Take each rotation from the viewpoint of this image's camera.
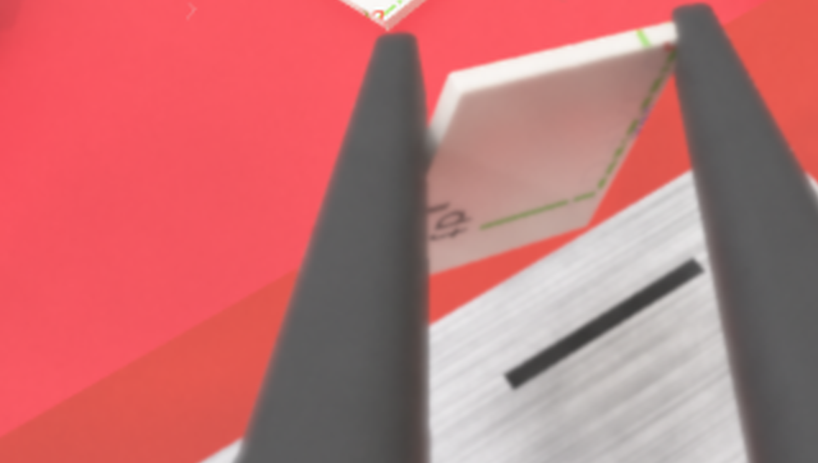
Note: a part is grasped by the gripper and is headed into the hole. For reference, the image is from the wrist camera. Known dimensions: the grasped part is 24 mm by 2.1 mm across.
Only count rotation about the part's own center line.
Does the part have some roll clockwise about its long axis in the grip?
No
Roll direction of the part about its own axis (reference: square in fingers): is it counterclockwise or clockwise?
Counterclockwise
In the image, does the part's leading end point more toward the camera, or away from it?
Away
